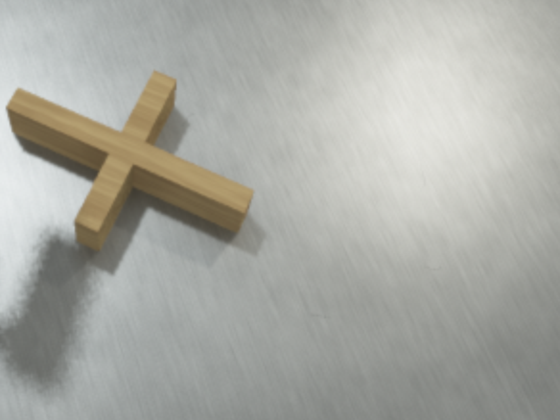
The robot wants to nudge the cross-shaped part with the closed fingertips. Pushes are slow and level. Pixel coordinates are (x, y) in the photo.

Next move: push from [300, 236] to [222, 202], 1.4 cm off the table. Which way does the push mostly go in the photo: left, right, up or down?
left

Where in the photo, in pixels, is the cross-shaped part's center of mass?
[127, 159]

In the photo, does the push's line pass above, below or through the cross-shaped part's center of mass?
Through it

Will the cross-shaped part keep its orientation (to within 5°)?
Yes
